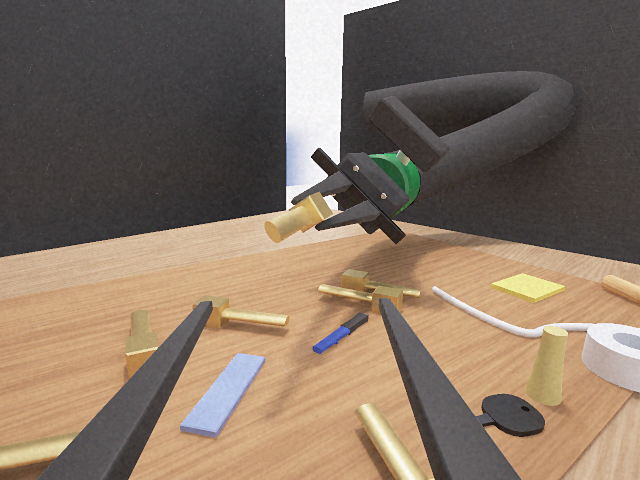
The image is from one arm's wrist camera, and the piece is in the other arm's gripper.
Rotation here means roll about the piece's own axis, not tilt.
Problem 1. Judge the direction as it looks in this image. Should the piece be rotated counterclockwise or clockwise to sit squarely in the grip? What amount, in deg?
14° counterclockwise
